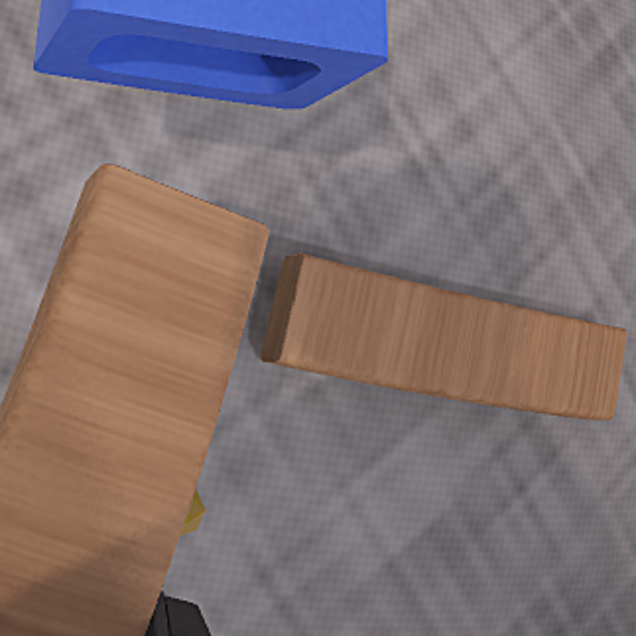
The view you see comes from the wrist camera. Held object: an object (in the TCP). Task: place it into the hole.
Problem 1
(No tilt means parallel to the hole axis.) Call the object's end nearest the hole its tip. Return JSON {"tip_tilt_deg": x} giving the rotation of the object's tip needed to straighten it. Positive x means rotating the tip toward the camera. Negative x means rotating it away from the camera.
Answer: {"tip_tilt_deg": 14}
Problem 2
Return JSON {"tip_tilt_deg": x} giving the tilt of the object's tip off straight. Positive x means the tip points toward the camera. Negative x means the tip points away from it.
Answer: {"tip_tilt_deg": -14}
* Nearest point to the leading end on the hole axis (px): (194, 199)
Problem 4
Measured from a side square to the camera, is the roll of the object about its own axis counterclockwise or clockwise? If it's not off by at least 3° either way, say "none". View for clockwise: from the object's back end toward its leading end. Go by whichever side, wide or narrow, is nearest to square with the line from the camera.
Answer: Clockwise
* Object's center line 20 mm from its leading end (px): (114, 397)
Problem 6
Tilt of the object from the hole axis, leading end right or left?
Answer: Right
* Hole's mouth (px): (203, 66)
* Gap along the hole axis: 13.1 mm
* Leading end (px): (176, 206)
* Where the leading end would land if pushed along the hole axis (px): (186, 80)
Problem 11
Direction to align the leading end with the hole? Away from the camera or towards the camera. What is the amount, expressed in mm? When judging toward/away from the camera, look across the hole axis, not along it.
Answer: 5.0 mm towards
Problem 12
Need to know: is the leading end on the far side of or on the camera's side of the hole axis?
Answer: Far side
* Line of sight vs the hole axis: 72°
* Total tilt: 18°
